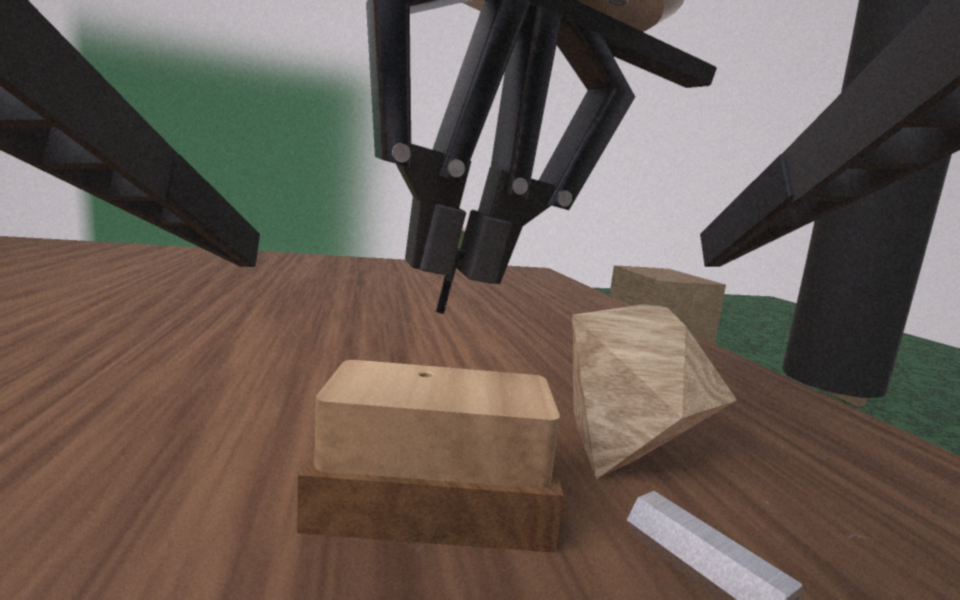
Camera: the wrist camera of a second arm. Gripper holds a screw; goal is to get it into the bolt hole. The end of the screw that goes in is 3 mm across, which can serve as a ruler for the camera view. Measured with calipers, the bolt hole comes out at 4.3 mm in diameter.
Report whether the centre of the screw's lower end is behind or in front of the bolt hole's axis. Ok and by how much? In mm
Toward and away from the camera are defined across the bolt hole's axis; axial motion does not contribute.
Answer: Behind, 5 mm
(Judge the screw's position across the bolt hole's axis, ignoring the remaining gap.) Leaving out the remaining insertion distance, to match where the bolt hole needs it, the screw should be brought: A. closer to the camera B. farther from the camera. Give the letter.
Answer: A
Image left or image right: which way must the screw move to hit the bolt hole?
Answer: Image left
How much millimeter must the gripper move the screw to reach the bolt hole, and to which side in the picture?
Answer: 3 mm to the left
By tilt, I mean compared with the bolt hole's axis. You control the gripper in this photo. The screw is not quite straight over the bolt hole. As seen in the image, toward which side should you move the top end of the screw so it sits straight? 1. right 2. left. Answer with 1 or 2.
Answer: 2
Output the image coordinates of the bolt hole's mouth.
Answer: [426, 374]
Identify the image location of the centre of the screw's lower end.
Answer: [439, 312]
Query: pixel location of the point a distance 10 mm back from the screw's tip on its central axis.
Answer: [447, 282]
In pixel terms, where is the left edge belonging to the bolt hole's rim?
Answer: [419, 373]
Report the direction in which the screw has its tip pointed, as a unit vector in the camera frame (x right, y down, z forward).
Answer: [-0.26, 0.94, 0.24]
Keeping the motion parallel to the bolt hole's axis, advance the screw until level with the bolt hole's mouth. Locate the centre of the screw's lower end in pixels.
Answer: [435, 369]
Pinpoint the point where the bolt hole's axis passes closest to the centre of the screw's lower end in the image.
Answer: [430, 315]
